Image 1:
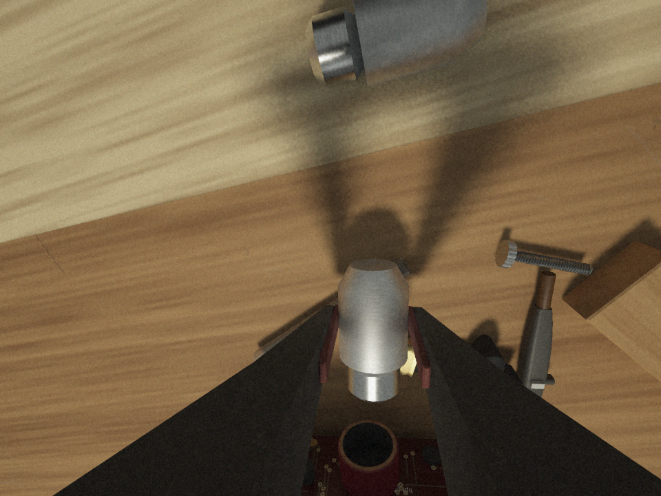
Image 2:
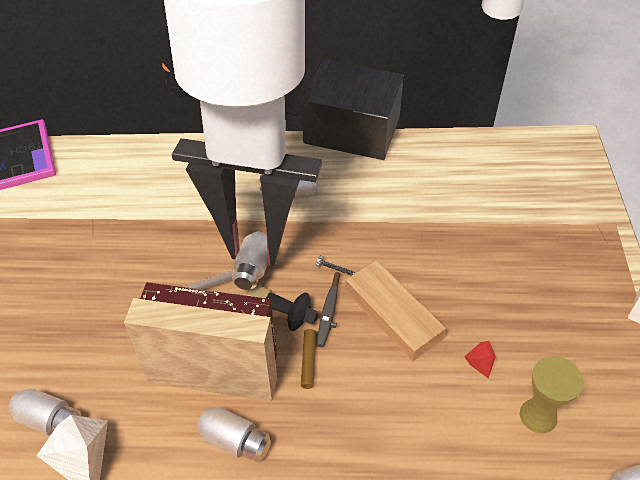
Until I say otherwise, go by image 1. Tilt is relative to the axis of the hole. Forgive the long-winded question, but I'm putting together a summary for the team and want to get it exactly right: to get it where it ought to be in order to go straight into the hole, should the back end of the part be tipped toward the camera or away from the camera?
Toward
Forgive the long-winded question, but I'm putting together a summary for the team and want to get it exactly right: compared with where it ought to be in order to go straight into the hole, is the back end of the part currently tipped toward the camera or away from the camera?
Away
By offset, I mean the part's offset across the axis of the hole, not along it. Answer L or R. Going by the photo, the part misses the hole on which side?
R
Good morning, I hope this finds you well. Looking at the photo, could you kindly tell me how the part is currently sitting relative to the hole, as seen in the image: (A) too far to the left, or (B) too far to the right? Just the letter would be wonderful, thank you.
B
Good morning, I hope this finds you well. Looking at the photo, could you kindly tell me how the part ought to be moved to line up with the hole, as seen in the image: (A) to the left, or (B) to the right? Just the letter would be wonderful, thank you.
A
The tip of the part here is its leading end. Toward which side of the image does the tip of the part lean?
Left
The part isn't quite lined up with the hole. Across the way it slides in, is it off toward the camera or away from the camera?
toward
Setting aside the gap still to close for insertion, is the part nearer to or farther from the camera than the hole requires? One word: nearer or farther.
nearer
